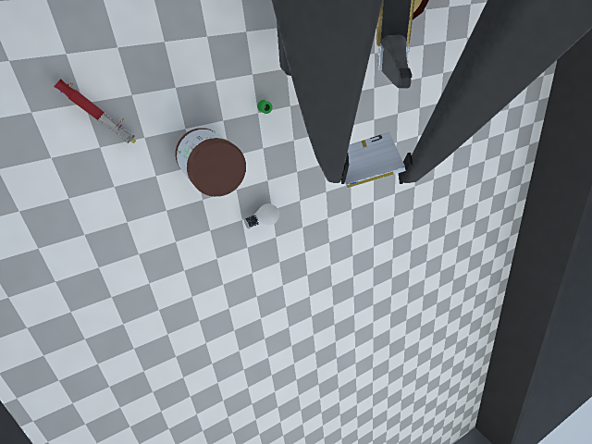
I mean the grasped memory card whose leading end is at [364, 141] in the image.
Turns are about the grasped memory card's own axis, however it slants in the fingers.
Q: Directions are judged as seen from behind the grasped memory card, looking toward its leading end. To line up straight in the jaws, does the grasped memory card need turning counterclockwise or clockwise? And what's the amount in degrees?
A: clockwise, 19.9°
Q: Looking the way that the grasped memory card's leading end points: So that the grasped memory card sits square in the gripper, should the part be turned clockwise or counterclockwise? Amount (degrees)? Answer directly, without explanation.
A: clockwise, 19.9°
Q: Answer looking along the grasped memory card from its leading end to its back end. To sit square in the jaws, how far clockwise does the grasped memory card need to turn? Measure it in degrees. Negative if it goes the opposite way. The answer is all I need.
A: -19.9
